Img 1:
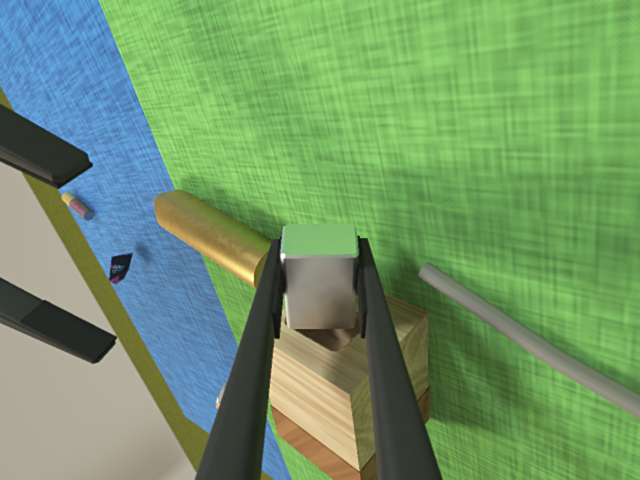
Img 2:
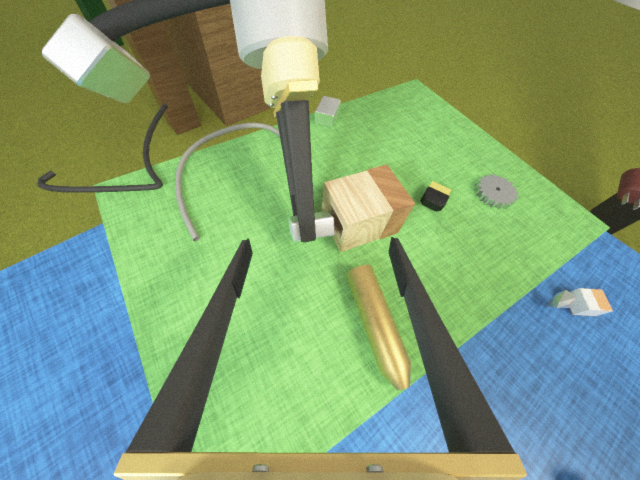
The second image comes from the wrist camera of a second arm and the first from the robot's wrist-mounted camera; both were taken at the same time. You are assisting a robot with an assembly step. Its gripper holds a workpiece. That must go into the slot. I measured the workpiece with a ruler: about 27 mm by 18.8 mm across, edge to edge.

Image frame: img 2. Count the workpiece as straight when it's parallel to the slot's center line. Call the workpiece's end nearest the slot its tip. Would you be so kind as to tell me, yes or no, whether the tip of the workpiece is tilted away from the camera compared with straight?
No
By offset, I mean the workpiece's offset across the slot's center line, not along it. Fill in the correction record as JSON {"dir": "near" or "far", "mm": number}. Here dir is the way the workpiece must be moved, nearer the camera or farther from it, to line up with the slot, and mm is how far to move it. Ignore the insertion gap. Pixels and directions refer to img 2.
{"dir": "far", "mm": 1}
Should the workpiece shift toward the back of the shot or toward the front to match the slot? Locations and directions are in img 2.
Toward the back
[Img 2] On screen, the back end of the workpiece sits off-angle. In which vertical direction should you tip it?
Down
